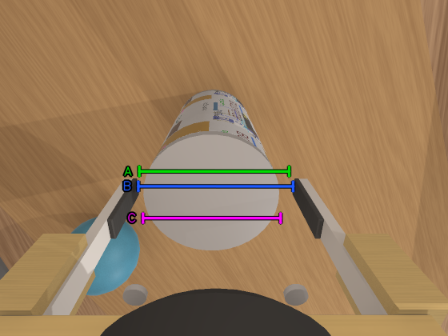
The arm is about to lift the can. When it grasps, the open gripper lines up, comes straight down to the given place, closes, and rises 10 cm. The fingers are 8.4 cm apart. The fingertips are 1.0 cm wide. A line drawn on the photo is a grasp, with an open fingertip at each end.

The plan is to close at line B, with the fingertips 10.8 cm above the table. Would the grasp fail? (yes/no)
no
